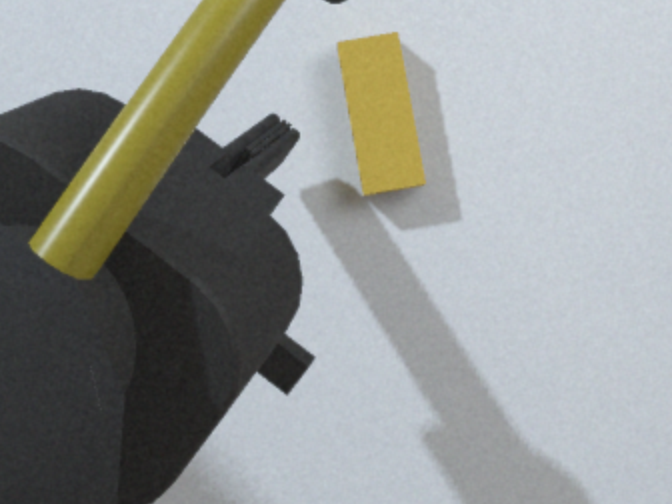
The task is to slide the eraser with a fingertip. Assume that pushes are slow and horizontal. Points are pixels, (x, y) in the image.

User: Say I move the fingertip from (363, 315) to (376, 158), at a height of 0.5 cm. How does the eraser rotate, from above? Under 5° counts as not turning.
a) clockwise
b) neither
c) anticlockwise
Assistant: b
